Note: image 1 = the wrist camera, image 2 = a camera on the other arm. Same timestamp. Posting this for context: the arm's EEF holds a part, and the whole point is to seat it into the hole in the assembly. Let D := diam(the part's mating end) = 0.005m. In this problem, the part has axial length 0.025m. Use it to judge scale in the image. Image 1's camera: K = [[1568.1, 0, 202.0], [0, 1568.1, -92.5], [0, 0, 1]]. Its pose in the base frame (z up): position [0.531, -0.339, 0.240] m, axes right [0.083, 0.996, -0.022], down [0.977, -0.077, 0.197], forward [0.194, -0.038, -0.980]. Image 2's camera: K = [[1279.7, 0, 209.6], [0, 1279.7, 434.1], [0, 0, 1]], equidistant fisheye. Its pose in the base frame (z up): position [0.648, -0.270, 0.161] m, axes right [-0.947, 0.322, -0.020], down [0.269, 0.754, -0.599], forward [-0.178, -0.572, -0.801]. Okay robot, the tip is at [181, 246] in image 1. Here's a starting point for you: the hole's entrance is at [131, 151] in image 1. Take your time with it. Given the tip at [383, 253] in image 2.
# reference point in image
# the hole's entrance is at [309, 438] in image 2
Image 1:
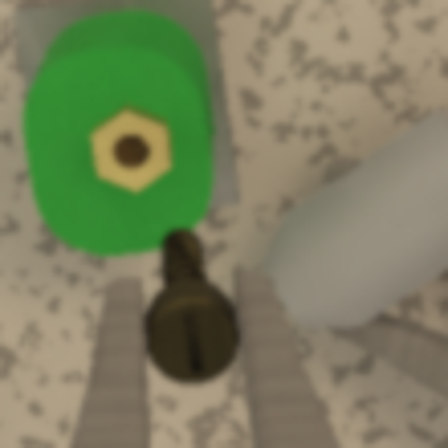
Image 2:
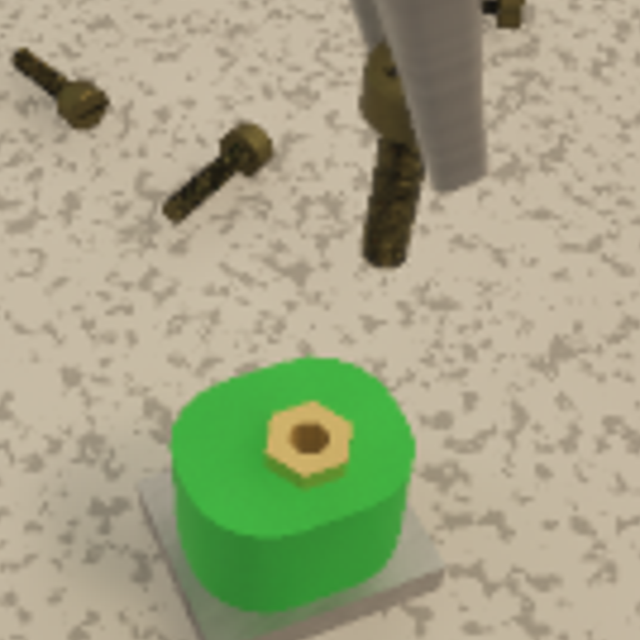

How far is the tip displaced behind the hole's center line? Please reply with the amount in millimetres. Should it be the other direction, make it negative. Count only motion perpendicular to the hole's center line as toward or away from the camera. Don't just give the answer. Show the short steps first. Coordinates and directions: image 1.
Image 1: tip at [181, 246], hole at [131, 151]
Image 2: tip at [383, 253], hole at [309, 438]
Let g be the gap along the axis, d the offset away from image 1's camera, and s the offset to the right in image 1
s ≈ 7.9 mm
In image 1 it looks 9.6 mm out along the axis: 0.35 g + 0.94 d - 0.05 s = 9.6
In image 2 it looks 19.1 mm out along the axis: 0.6 g - 0.17 d - 0.78 s = 19.1
Solving: g = 40.8 mm, d = -4.6 mm
Answer: -4.6
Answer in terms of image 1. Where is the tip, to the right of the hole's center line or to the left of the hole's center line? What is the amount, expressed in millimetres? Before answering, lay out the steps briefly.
Tip at [181, 246], hole at [131, 151]
Gap along the axis ≈ 41.0 mm
Pushed straight in, it lands at [191, 128]
Its miss has a component of 56.2 px to the right
Scale that way ≈ 7.08 px/mm
Offset = 56.2 / 7.08 = 7.9 mm
Answer: Right, 7.9 mm
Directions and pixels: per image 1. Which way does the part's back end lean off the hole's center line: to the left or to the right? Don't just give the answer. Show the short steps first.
Tip at [181, 246]
20 mm back along its center line: [190, 322]
If it were straight, that would be at [174, 326]
The difference has a component of 15.7 px to the right
At about 9.72 px/mm, that's 15.7 / 9.72 = 1.6 mm
Its back end leans asin(1.6 / 20) = 5° that way, so its tip points to the left
Answer: Right
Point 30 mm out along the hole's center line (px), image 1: [115, 236]
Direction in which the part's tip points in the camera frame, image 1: [-0.06, -0.17, 0.98]
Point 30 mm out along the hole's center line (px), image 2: [320, 275]
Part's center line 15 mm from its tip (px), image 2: [404, 147]
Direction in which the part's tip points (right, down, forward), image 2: [-0.02, 0.54, 0.84]
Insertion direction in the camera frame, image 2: [0.02, 0.60, 0.80]
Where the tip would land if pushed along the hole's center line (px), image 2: [355, 484]
